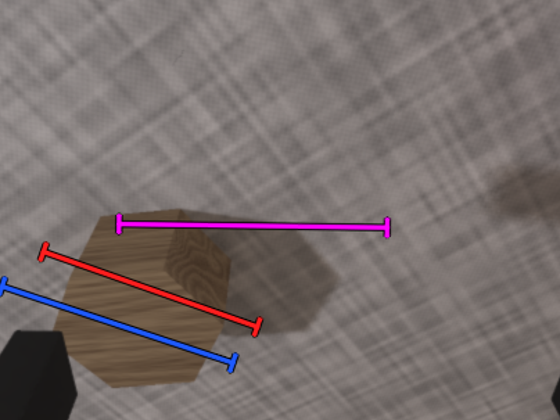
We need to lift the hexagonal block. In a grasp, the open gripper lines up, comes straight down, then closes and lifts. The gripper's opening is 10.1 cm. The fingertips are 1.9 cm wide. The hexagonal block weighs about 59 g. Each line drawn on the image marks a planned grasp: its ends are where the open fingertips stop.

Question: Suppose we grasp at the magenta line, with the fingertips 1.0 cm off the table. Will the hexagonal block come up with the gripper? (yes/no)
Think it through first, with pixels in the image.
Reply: Open fingertips: [118, 224] and [387, 227]
Way in: a finger hits the hexagonal block at [102, 290].
Answer: no
